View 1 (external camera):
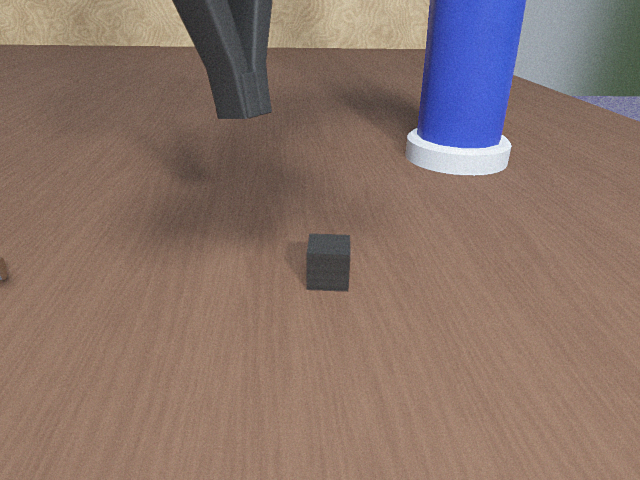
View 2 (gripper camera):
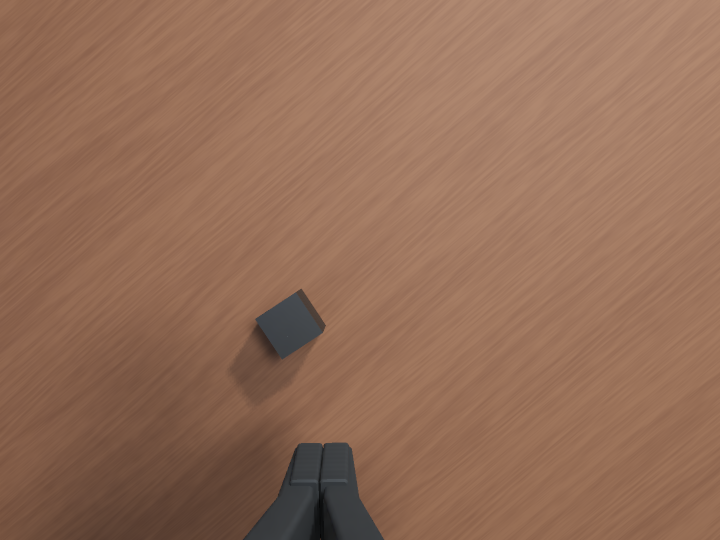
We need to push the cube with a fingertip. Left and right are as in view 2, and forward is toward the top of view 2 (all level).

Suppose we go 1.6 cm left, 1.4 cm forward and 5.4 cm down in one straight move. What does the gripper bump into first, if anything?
Nothing
